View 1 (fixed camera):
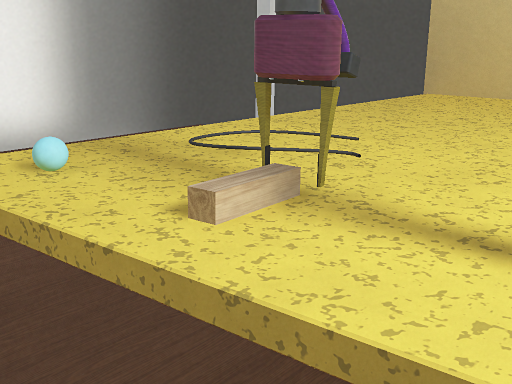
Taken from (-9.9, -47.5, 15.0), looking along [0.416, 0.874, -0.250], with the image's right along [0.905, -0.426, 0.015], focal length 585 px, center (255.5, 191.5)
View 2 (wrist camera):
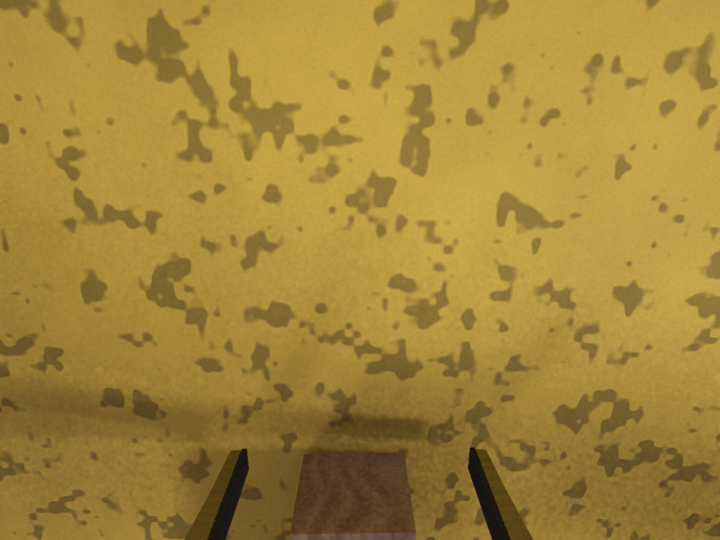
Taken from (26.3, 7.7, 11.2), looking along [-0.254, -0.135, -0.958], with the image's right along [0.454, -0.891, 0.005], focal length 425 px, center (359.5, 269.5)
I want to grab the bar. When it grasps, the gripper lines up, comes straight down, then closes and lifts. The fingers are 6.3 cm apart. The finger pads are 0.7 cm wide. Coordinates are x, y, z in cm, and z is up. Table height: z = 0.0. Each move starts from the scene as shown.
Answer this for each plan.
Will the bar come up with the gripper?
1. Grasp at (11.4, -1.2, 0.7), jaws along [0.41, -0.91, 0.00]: Yes.
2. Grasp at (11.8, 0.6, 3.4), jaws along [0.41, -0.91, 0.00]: No.
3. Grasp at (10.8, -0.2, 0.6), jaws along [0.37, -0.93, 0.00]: Yes.
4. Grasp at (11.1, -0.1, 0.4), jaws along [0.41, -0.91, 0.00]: Yes.
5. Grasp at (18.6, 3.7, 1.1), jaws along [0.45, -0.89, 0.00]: No.
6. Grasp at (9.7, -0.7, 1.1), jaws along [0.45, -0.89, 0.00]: Yes.
